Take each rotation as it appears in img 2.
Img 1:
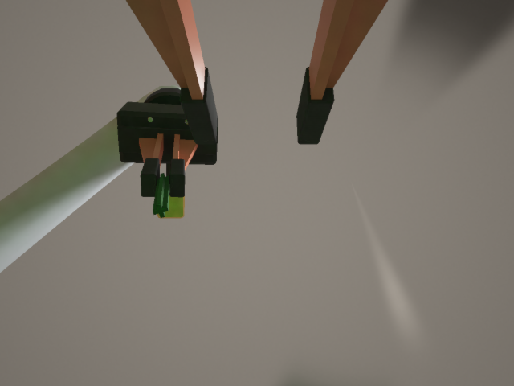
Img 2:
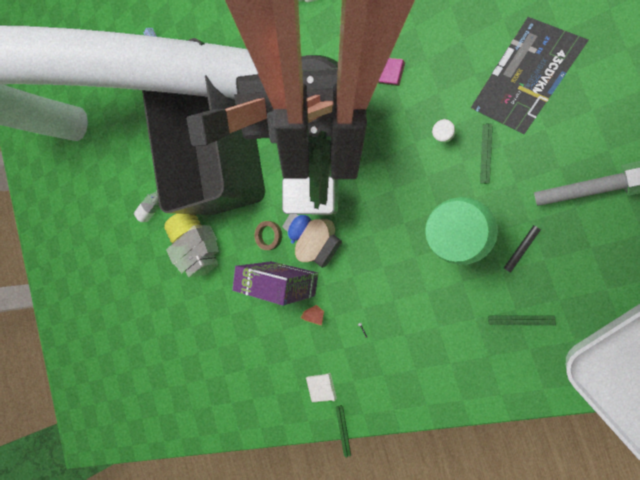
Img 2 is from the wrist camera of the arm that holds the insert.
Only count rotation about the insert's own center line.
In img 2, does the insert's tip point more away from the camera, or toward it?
away
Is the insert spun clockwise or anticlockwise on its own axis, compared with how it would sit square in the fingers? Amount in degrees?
15.5° clockwise
